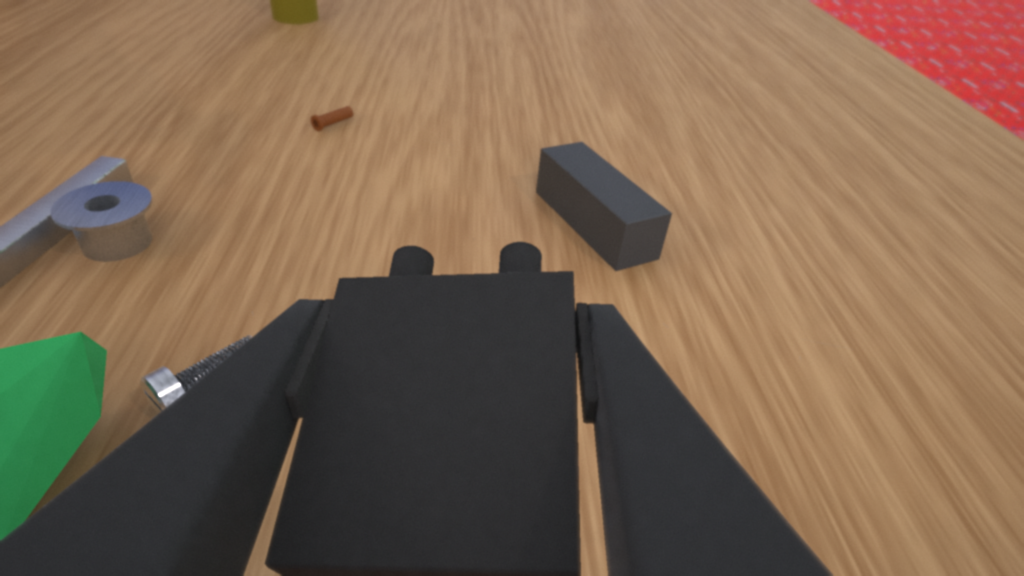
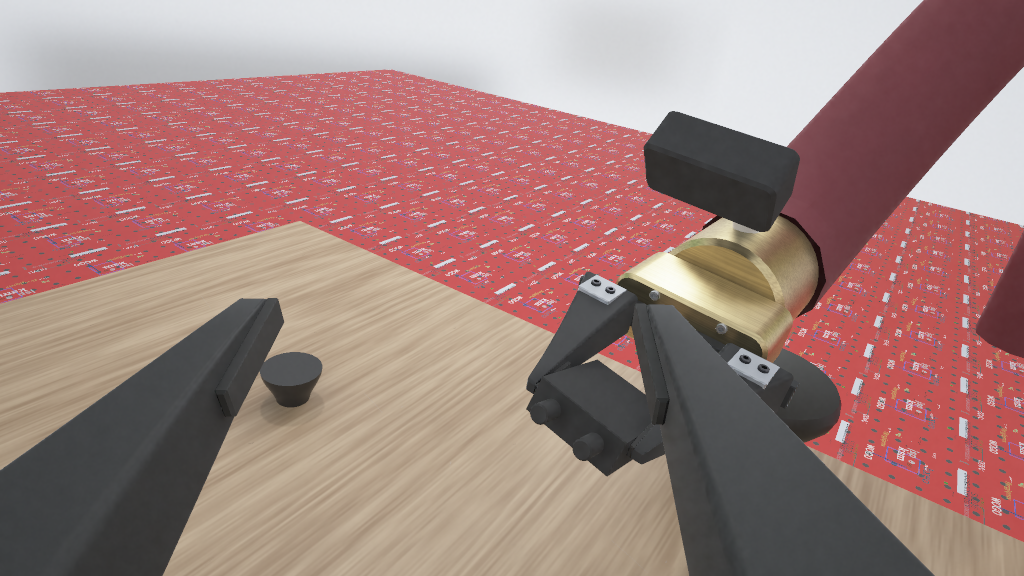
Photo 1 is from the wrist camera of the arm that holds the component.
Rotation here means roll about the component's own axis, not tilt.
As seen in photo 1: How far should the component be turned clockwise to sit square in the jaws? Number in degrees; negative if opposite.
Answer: +5.7
